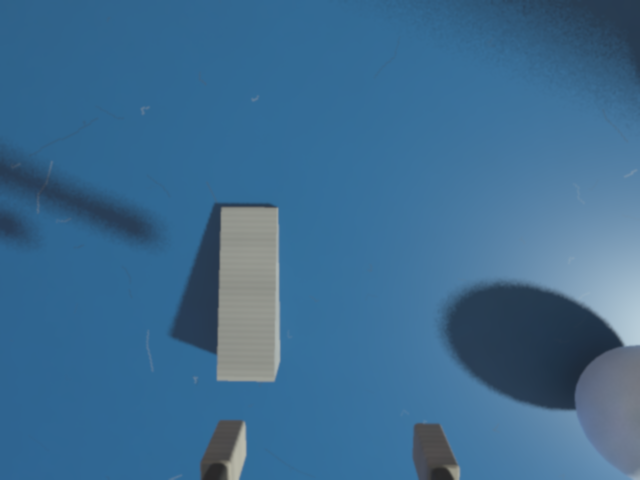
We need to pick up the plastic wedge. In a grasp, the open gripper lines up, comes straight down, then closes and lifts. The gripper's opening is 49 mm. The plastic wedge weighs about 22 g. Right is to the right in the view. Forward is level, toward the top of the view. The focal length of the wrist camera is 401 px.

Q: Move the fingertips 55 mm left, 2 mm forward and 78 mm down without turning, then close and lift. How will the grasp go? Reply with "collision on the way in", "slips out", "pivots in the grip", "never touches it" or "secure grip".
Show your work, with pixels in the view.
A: Open fingertips: [166, 328] and [265, 329]
Their height above the table: 3 mm
Way in: a finger hits the plastic wedge at [274, 354].
Answer: collision on the way in
